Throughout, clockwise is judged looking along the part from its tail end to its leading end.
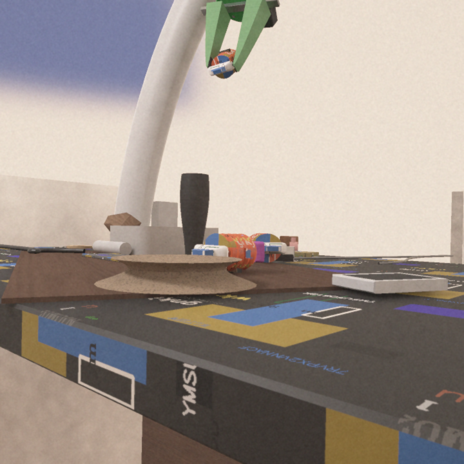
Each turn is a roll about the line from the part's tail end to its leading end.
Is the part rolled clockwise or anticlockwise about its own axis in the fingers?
clockwise

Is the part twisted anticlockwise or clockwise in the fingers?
clockwise
